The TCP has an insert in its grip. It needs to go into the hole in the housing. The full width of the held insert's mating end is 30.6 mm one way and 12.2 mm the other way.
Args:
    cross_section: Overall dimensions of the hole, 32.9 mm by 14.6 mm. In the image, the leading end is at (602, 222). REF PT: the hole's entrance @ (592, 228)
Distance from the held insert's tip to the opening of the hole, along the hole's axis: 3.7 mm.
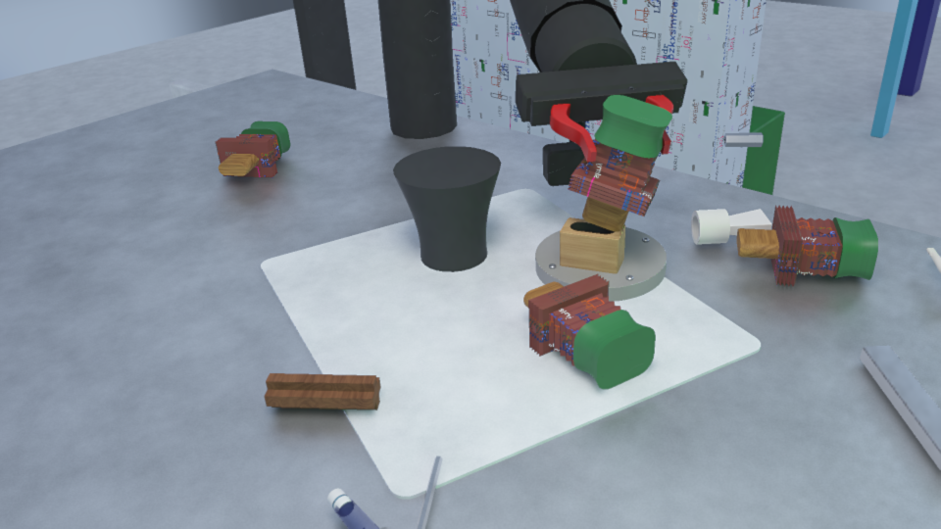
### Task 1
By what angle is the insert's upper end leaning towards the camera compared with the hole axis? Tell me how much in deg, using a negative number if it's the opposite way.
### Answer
4
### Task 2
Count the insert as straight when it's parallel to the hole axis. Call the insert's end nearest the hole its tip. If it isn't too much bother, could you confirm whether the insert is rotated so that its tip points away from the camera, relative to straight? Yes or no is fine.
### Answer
Yes
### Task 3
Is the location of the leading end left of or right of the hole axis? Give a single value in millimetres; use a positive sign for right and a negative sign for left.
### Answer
6.4
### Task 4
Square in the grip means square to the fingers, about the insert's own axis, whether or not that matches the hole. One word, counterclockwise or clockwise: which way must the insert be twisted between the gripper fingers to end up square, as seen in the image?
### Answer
counterclockwise
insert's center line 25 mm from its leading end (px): (611, 192)
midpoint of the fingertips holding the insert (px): (629, 153)
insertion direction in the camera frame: [0.06, 0.86, 0.50]
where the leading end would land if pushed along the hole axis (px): (601, 227)
